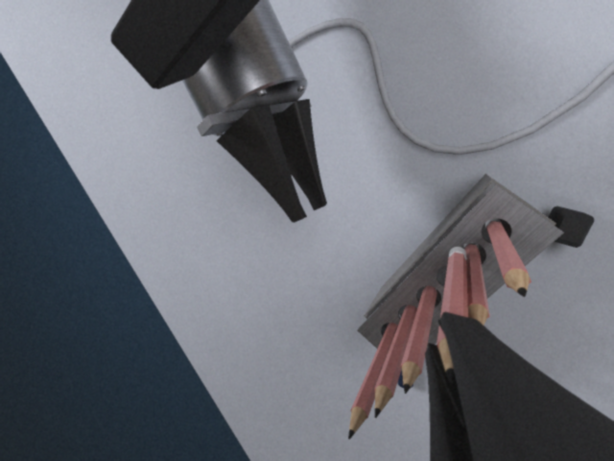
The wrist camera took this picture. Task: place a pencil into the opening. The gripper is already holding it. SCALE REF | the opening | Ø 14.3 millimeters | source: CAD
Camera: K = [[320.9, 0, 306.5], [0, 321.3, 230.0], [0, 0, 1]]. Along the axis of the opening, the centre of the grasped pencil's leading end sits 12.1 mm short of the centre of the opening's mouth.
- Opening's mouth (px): (449, 276)
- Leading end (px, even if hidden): (457, 253)
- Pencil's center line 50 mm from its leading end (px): (455, 287)
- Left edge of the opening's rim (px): (436, 275)
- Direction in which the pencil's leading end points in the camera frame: [0.43, -0.21, 0.88]
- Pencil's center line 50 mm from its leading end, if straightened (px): (455, 287)
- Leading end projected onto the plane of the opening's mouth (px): (458, 247)
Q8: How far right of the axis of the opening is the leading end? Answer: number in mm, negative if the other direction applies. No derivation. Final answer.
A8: 3
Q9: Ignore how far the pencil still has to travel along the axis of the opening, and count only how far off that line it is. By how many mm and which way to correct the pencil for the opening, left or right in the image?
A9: 3 mm left
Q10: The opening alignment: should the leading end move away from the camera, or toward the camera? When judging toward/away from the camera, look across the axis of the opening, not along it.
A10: Away
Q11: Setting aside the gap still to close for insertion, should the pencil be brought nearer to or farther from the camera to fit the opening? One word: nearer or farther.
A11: farther
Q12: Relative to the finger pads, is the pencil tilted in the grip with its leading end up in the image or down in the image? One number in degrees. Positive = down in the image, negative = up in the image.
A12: 0
